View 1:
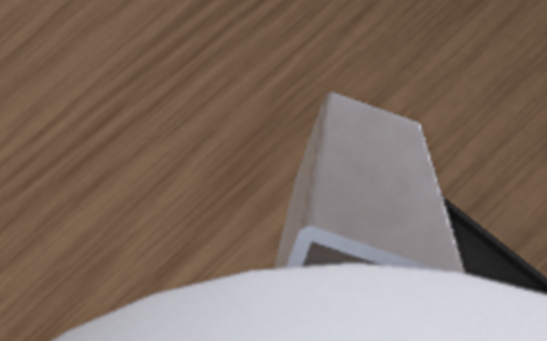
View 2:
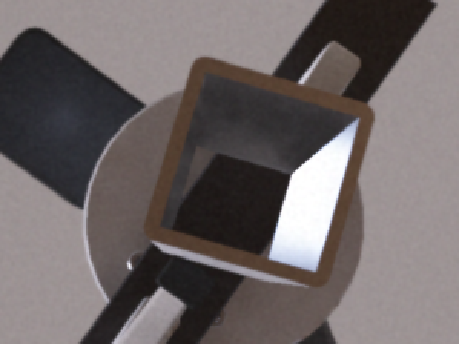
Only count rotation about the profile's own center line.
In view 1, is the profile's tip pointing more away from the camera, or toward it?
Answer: away
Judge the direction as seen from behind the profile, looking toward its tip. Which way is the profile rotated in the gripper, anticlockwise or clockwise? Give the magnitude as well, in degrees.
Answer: clockwise, 19 degrees
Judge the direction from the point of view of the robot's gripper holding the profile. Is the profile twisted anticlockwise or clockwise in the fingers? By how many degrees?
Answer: clockwise, 19 degrees
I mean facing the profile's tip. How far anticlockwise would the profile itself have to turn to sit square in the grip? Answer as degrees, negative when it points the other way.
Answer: -19
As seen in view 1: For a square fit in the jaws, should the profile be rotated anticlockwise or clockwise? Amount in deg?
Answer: anticlockwise, 19 degrees
